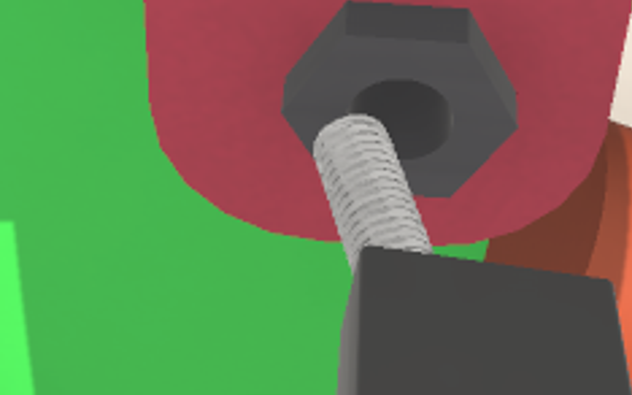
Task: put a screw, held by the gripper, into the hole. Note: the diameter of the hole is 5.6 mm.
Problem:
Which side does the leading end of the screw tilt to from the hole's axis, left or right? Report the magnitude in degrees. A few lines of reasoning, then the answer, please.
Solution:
Leading end at x=349, y=142
10 mm back along its center line: x=400, y=284
If it were straight, that would be at x=340, y=287
The difference has a component of 59.7 px right
At about 21.7 px/mm, that's 59.7 / 21.7 = 2.8 mm
Its back end leans asin(2.8 / 10) = 16° that way, so its leading end points left
Answer: 16 degrees left

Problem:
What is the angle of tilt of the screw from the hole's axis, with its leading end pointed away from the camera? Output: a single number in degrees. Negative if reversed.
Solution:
0

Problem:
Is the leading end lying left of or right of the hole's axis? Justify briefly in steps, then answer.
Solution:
Leading end at x=349, y=142, hole at x=400, y=120
Gap along the axis ≈ 2.3 mm
Pushed straight in, it lands at x=351, y=113
Its miss has a component of 48.6 px left
Scale that way ≈ 19.26 px/mm
Offset = 48.6 / 19.26 = 2.5 mm
Answer: Left

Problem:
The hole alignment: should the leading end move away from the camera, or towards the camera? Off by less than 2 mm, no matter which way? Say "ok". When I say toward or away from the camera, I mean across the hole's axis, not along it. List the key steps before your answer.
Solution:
Leading end at x=349, y=142, hole at x=400, y=120
Gap along the axis ≈ 2.3 mm
Pushed straight in, it lands at x=351, y=113
Its miss has a component of 5.4 px towards the camera
Scale that way ≈ 14.59 px/mm
Offset = 5.4 / 14.59 = 0.4 mm
Answer: ok
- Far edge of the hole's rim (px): x=397, y=160
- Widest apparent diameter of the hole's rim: 107 px
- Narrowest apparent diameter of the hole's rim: 80 px
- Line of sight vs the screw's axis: 44 degrees
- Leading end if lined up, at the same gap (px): x=399, y=149
